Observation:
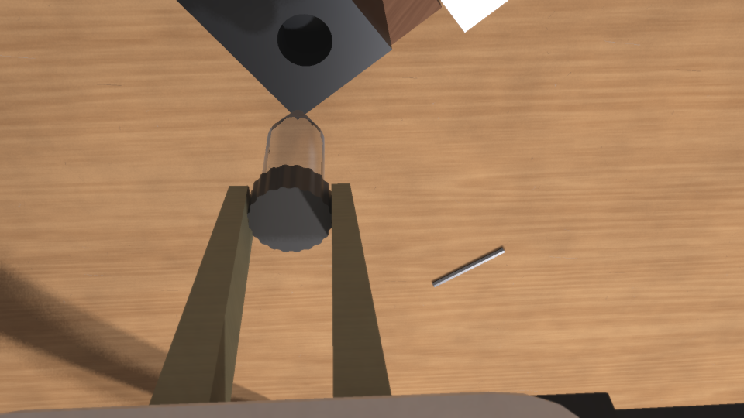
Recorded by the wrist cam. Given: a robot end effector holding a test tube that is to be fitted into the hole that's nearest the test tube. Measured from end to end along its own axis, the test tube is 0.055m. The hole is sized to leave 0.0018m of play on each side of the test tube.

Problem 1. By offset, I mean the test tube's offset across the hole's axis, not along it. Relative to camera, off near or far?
Far
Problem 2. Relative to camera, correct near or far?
Near
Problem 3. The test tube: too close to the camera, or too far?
Too far
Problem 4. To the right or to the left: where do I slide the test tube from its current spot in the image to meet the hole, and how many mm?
To the right, 0.6 mm
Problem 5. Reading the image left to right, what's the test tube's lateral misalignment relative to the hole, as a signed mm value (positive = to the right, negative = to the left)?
-0.6 mm
